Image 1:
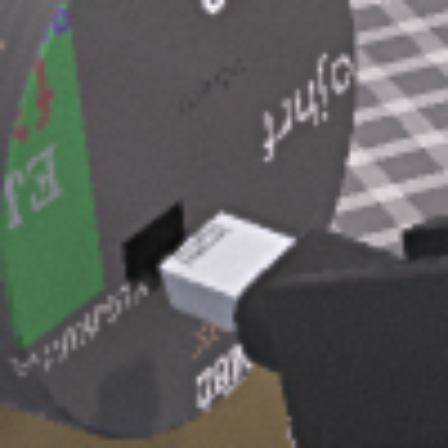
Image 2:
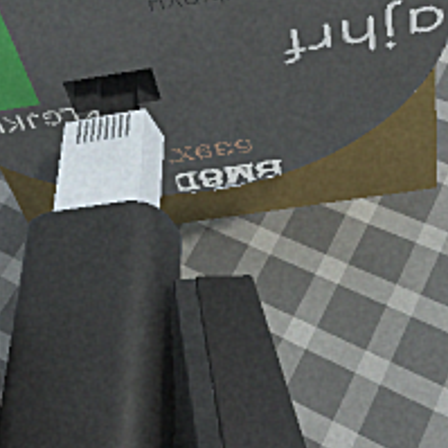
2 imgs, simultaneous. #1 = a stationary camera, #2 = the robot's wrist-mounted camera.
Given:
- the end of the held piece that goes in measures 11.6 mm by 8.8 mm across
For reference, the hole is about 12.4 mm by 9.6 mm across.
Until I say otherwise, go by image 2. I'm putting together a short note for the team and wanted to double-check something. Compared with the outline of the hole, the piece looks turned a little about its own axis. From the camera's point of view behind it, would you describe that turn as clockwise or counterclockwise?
Counterclockwise

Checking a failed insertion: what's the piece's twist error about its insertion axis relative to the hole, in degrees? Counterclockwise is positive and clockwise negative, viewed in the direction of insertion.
11°

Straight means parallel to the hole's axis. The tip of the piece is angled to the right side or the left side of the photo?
It is angled to the right side.

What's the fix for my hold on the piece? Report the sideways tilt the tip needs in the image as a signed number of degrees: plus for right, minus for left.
-7°
